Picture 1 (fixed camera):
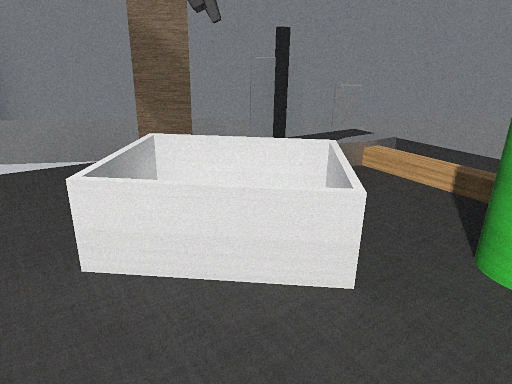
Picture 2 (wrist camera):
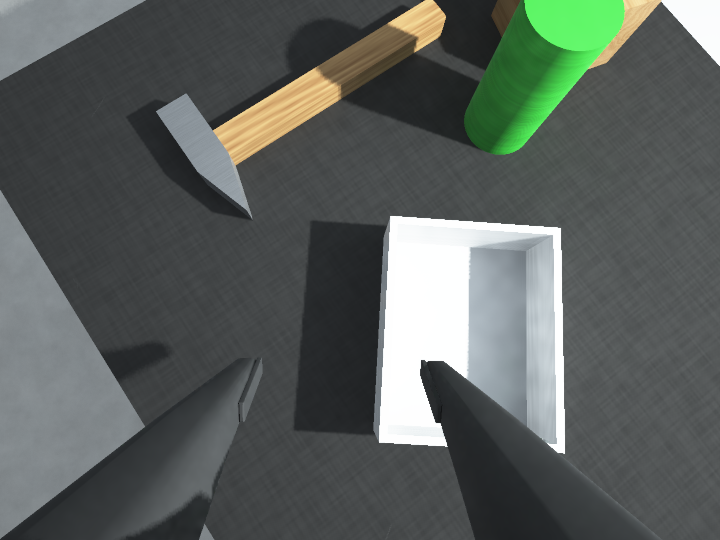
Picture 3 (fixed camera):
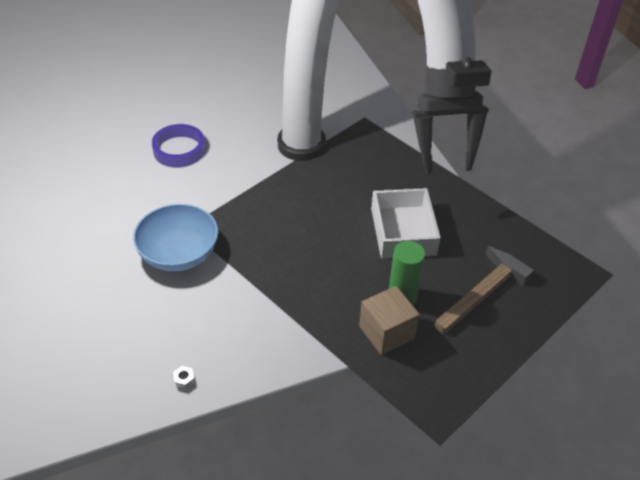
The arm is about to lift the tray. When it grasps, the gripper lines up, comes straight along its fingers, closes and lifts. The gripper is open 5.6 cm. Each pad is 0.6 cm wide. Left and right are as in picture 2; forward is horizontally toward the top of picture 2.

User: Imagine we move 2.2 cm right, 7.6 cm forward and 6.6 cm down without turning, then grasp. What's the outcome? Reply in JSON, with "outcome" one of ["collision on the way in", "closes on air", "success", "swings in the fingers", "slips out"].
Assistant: {"outcome": "closes on air"}

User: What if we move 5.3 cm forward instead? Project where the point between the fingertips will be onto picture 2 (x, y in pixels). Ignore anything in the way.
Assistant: [342, 221]

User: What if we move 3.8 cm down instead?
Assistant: [341, 365]

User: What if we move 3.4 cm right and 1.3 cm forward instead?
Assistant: [435, 330]

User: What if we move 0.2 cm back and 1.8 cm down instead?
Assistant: [341, 371]
